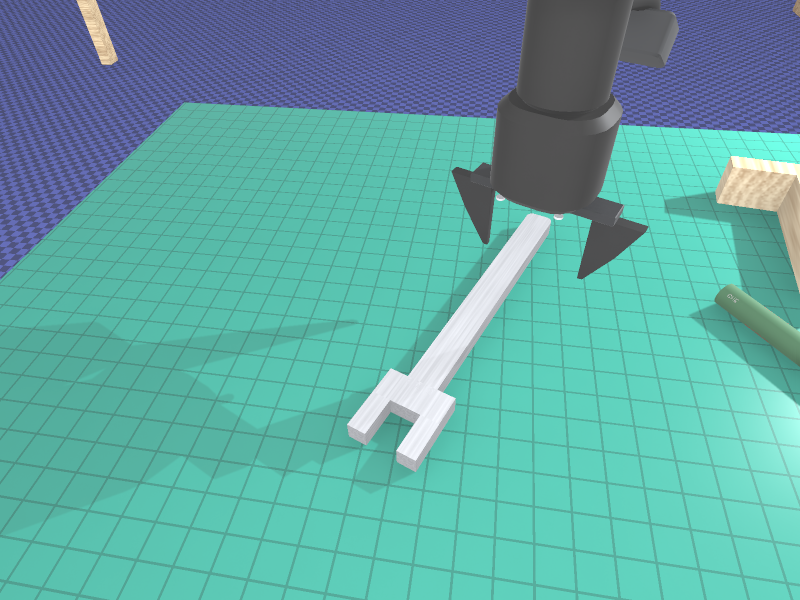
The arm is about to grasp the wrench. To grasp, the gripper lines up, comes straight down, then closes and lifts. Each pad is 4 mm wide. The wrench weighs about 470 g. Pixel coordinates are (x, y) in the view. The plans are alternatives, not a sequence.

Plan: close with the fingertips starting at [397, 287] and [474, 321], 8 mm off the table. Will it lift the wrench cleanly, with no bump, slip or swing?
No

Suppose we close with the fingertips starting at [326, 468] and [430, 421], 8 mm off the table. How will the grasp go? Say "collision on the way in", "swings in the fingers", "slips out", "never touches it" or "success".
collision on the way in

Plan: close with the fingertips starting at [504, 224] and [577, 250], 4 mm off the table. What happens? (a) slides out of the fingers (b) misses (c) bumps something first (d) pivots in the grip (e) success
d

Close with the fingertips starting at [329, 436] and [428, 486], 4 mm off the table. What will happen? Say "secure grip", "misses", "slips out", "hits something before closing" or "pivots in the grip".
misses

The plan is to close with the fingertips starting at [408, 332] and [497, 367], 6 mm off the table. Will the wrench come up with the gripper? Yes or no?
Yes

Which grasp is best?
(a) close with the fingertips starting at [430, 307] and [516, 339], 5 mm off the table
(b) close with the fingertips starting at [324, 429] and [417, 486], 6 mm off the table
(a)

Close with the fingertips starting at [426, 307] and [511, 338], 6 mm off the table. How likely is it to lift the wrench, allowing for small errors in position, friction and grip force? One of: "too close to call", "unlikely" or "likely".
likely

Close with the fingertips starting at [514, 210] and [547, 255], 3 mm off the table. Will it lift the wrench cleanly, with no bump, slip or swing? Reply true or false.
false
